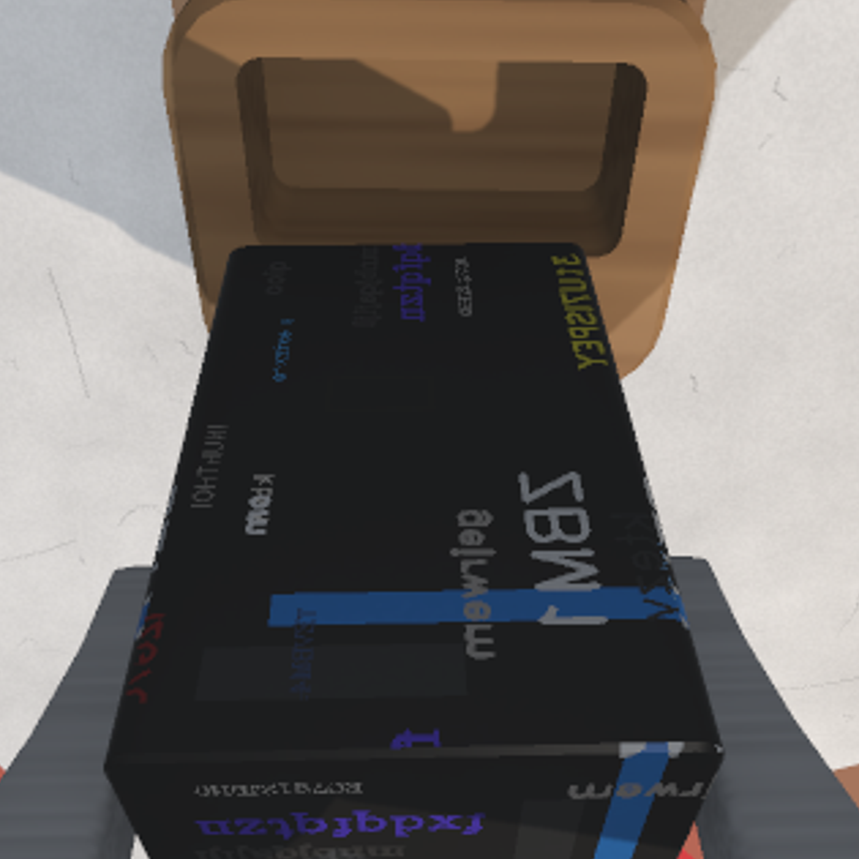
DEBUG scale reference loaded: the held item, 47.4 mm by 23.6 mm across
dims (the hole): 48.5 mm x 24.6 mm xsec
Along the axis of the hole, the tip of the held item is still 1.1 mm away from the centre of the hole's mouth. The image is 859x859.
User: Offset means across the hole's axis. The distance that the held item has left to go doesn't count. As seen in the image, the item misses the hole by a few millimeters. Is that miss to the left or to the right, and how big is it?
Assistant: To the left, 4.1 mm
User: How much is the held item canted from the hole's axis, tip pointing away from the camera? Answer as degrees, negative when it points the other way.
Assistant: -2
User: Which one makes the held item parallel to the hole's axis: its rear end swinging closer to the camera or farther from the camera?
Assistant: Closer
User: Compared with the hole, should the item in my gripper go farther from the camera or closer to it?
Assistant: It should go closer to the camera.
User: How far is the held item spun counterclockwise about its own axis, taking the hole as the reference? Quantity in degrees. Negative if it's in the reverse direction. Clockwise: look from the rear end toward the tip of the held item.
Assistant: 1
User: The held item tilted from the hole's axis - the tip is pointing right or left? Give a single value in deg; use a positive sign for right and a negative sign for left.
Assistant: -1
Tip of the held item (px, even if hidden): (408, 318)
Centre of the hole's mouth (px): (440, 165)
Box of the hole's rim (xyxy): [232, 56, 652, 258]
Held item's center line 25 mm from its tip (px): (410, 435)
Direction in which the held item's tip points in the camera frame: [-0.02, -0.72, 0.70]
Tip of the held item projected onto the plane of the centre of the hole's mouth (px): (408, 314)
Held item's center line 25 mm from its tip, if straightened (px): (405, 429)
